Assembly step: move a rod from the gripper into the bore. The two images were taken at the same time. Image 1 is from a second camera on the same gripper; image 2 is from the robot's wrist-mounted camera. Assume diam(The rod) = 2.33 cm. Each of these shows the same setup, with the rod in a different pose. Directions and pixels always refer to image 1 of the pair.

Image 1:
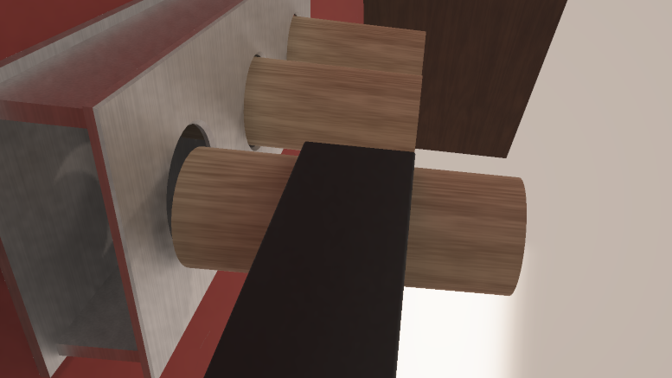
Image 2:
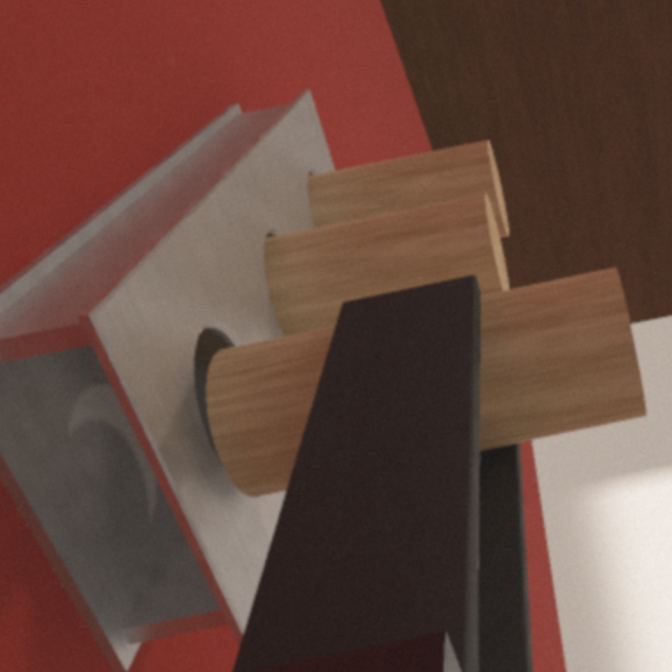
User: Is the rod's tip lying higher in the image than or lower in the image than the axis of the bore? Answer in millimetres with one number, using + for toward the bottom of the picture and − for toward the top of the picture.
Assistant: 4.0

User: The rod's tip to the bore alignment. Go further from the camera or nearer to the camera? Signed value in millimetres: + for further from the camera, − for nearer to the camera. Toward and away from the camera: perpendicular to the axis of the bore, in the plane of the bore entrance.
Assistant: 3.4

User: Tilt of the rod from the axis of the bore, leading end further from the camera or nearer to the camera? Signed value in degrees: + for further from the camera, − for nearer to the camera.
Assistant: 0
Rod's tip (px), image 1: (197, 207)
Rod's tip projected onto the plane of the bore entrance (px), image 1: (186, 205)
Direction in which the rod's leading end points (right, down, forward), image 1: [-0.99, -0.09, -0.04]

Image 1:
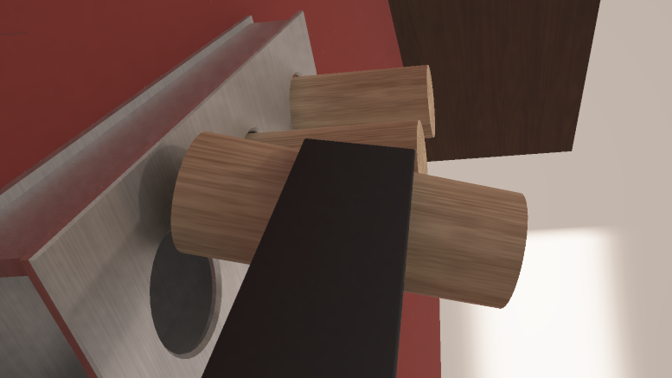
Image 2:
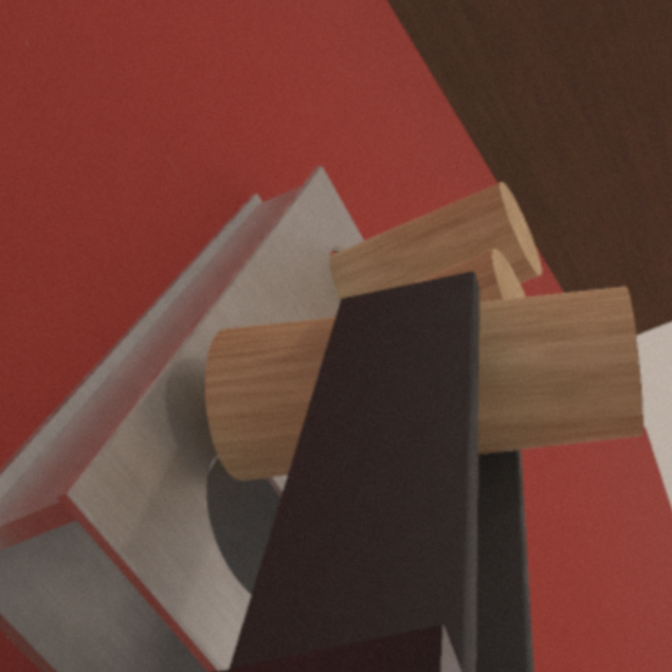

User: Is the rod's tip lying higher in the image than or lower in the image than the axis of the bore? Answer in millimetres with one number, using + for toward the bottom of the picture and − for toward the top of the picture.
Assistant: -18.4

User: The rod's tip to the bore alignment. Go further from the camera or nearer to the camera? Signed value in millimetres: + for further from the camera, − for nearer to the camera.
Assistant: 2.8

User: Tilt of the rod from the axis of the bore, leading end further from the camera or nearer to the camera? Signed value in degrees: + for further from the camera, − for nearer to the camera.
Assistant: -11
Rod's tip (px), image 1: (196, 192)
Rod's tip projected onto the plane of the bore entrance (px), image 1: (177, 193)
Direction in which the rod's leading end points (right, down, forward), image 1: [-0.98, -0.19, -0.09]

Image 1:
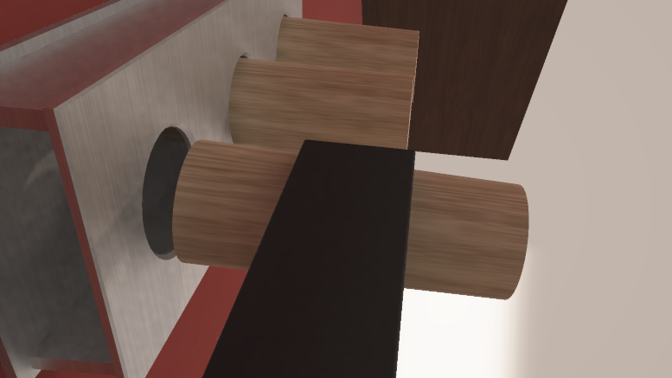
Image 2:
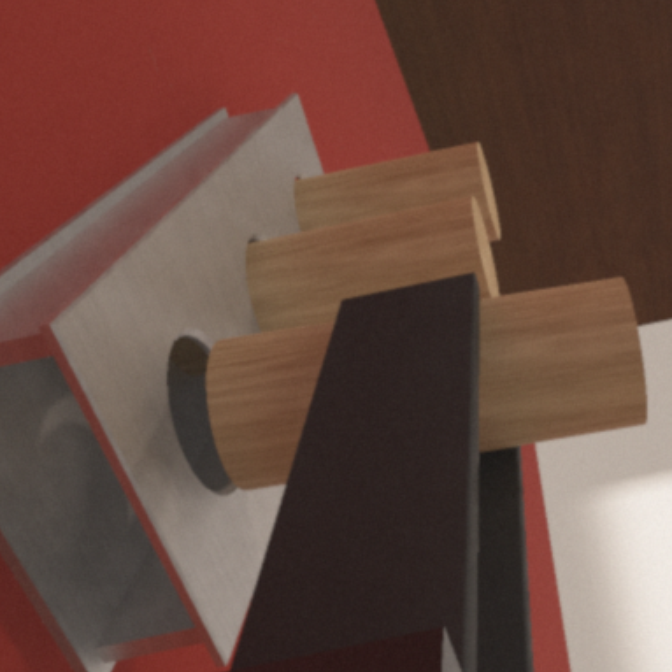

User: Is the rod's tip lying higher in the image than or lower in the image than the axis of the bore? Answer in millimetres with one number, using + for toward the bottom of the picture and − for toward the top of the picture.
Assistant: 1.5

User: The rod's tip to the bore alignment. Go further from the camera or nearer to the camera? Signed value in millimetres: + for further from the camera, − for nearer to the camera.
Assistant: 1.8

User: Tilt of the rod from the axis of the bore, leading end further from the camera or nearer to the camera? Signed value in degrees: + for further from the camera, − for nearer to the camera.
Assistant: -5
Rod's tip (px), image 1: (194, 201)
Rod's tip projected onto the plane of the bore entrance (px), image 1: (170, 198)
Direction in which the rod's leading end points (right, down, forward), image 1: [-0.98, -0.13, -0.12]
